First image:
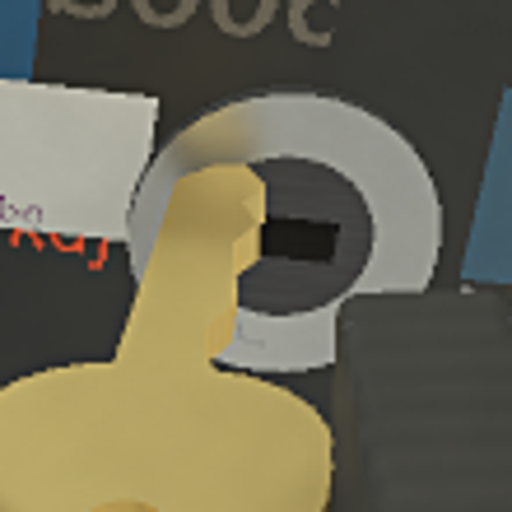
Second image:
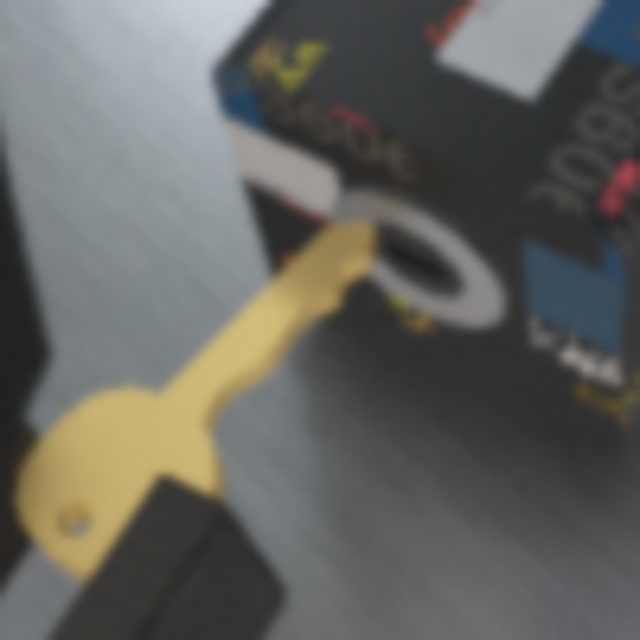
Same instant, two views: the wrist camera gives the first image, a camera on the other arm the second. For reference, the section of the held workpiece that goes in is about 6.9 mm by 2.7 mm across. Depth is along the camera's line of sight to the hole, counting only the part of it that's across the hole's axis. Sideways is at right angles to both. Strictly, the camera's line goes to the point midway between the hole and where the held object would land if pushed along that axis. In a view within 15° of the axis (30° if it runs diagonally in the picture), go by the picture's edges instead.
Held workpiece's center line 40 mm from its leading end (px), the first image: (141,496)
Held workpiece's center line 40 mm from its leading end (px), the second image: (115,492)
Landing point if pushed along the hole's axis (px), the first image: (230,175)

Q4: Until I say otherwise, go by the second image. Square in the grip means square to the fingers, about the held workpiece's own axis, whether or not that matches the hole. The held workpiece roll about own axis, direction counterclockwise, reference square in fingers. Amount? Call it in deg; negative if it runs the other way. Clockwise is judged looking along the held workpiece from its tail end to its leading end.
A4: -1
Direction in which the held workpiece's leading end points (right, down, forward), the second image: [0.59, -0.66, 0.46]
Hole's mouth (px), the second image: (415,261)
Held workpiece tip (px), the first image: (231,182)

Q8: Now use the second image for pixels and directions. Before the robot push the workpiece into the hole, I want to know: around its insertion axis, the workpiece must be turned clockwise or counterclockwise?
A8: Clockwise

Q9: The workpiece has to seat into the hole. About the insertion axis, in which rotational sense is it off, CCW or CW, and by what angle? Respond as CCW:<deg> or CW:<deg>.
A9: CCW:7
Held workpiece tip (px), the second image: (370,231)
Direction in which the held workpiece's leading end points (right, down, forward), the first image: [0.16, -0.46, 0.87]
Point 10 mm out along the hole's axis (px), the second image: (368,330)
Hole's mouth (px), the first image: (284,237)
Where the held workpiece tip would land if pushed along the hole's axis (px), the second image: (376,222)
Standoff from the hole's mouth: 1.2 mm

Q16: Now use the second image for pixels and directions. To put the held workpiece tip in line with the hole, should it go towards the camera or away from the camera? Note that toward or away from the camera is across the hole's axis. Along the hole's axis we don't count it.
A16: Away

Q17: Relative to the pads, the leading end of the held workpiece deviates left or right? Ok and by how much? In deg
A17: Right, 10°
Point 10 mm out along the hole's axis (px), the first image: (295,306)

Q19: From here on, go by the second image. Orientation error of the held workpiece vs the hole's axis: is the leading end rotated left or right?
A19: Right

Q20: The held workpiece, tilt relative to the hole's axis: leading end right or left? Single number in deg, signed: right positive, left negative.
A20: +9
